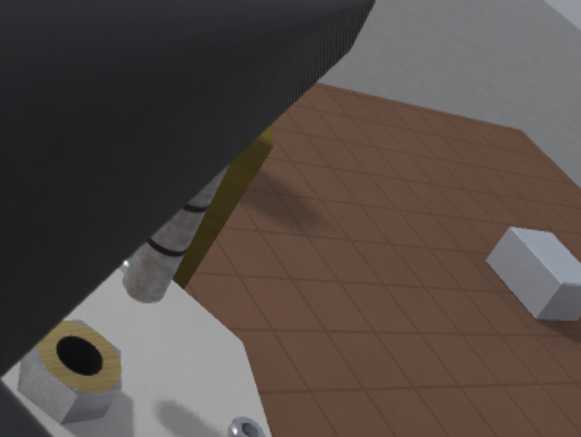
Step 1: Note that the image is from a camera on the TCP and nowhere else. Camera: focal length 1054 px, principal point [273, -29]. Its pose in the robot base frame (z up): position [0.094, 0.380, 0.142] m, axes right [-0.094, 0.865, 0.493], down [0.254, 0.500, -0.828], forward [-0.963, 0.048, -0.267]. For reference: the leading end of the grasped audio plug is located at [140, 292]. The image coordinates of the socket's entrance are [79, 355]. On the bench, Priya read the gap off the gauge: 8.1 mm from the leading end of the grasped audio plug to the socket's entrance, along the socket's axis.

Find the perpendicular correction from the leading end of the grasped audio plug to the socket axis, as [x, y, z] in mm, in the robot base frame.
[7.8, -3.4, 0.0]

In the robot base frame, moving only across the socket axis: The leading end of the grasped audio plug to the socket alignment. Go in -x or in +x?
+x

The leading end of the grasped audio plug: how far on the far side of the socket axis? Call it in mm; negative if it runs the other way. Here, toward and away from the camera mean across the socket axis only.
+8.1

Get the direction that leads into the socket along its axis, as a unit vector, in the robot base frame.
[0.00, 0.00, -1.00]

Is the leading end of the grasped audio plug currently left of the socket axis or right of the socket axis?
Right

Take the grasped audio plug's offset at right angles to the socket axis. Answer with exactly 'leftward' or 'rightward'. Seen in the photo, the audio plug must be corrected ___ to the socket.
leftward

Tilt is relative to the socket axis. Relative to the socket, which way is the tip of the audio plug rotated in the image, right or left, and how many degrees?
Right, 5 degrees

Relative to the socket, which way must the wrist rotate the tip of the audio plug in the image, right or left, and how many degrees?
Left, 5 degrees

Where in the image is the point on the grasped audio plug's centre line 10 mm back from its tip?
[168, 236]

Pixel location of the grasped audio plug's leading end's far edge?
[144, 285]

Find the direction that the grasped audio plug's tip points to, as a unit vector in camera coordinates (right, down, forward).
[-0.42, 0.87, 0.25]

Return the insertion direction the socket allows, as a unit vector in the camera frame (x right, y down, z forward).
[-0.49, 0.83, 0.27]

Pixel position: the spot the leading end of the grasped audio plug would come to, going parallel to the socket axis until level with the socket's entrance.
[114, 334]

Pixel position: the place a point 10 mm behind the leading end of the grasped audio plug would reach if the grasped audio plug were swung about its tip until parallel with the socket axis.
[173, 239]
